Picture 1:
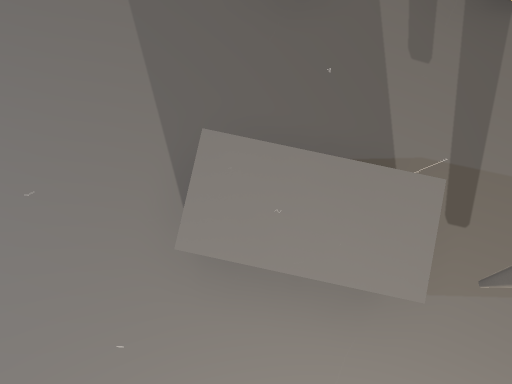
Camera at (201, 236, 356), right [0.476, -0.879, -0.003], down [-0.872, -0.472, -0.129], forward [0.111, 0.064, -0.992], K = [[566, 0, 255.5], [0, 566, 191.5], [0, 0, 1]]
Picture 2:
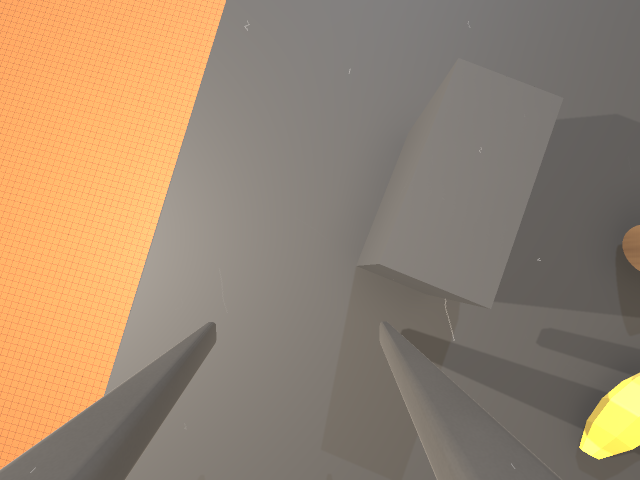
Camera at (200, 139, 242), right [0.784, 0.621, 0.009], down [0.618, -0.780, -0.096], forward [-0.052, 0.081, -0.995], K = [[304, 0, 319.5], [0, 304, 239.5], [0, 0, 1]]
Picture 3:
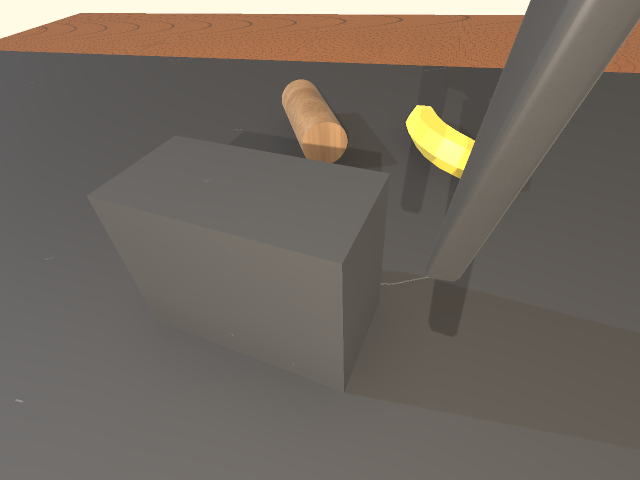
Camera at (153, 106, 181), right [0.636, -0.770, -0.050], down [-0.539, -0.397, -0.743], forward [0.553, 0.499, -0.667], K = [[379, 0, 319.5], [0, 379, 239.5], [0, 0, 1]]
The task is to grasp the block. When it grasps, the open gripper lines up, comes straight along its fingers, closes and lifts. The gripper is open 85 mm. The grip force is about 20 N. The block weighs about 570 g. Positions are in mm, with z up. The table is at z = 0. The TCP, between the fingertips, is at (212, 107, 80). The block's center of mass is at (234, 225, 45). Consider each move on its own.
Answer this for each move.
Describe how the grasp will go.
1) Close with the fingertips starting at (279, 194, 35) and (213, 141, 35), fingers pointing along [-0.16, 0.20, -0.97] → It slips out as the fingers close.
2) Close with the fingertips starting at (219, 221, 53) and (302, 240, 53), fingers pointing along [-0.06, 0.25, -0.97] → A finger hits the block on the way in.
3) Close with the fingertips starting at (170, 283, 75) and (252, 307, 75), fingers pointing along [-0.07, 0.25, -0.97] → The fingers miss it, and close on air.
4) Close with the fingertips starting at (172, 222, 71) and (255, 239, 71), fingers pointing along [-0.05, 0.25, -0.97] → A finger hits the block on the way in.
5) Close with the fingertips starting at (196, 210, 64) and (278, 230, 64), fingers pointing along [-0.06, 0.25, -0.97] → It's held firmly, and lifts cleanly.
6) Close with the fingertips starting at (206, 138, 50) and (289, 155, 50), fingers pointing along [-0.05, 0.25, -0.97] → The fingers miss it, and close on air.
